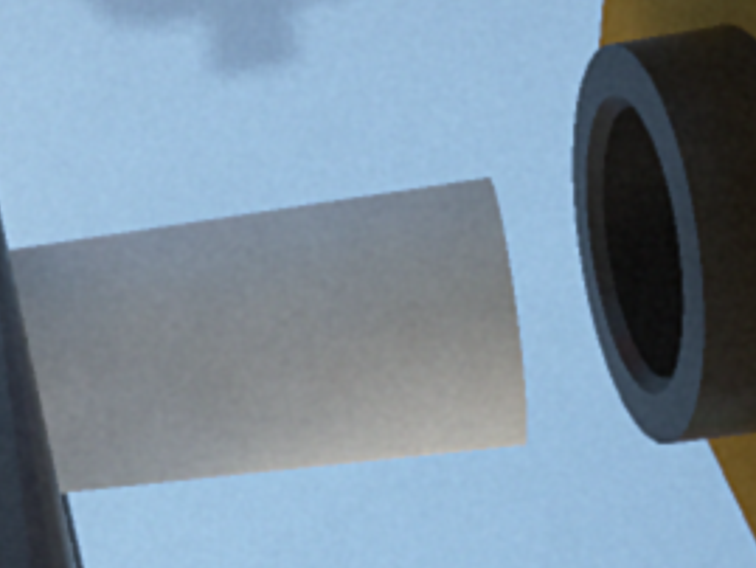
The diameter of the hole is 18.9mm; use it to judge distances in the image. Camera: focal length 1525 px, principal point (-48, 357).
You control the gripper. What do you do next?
Tilt the held pipe's tail end 7° toward the camera, pivoting on its tip. Move the held pipe 3.2 mm up in the image and 1.5 mm away from the camera. Then push it straight in.
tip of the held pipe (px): (505, 311)
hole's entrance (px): (630, 245)
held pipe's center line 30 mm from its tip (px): (81, 365)
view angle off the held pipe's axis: 86°
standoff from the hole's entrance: 9.1 mm
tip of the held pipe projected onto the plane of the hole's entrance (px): (643, 291)
